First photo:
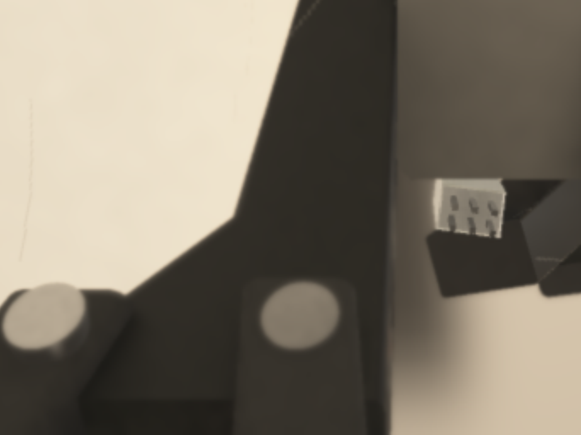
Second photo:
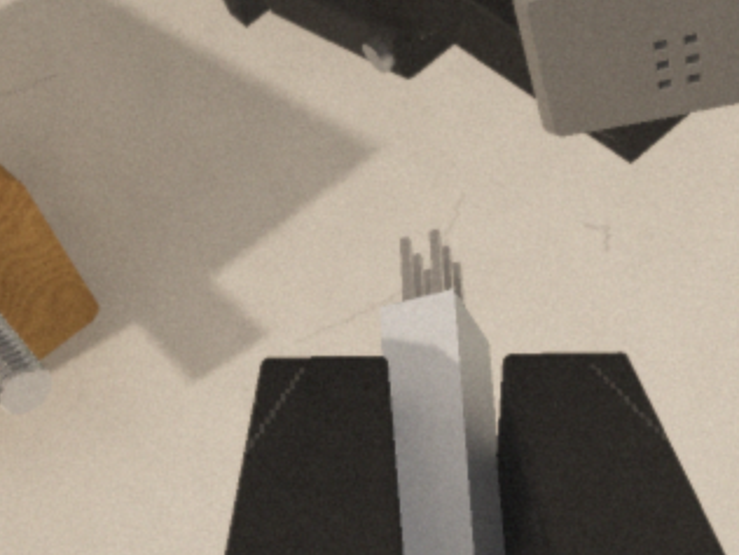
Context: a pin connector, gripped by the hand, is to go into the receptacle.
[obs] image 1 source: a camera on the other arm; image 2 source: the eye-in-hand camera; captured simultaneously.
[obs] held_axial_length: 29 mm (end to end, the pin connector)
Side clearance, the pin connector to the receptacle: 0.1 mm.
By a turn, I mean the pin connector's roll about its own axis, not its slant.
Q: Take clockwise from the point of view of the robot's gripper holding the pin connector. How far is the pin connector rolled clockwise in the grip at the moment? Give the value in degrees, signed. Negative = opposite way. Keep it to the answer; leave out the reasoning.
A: -23.6
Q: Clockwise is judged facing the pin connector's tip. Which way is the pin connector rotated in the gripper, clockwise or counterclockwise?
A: clockwise
